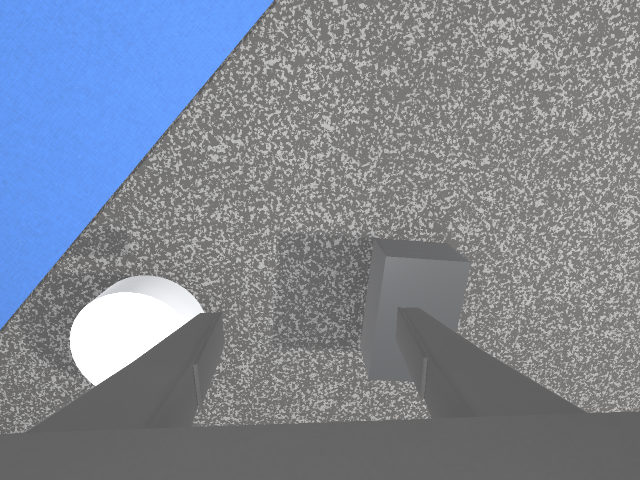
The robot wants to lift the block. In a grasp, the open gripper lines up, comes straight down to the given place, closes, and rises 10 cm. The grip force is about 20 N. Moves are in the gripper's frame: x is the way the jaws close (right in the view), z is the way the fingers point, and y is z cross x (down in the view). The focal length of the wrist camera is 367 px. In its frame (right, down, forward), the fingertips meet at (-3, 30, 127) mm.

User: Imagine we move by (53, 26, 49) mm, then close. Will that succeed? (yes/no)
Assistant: yes

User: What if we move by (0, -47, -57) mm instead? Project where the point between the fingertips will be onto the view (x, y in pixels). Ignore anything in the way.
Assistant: (309, 247)

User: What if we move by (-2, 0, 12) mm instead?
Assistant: (305, 309)

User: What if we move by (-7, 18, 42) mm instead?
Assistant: (295, 314)

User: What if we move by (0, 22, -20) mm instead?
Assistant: (312, 422)
